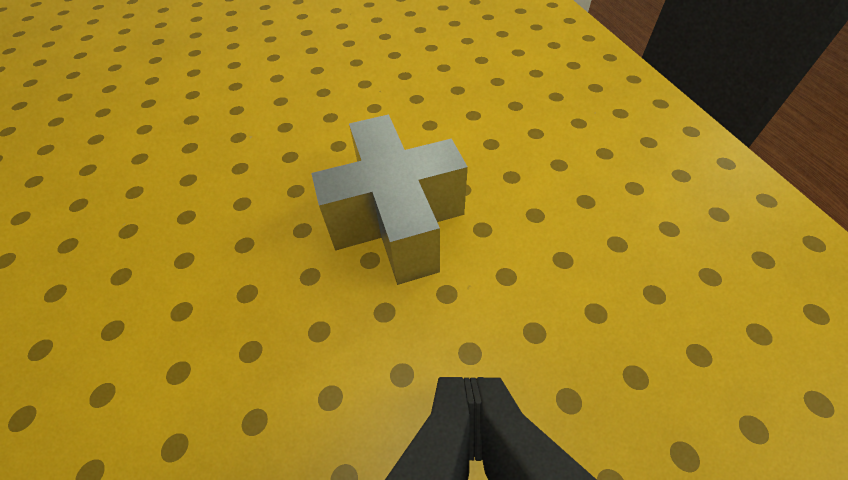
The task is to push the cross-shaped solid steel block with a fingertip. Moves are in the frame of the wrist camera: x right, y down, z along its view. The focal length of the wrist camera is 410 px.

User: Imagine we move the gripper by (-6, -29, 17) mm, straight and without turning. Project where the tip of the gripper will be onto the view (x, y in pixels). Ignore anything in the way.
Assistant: (450, 308)

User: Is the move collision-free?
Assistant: Yes
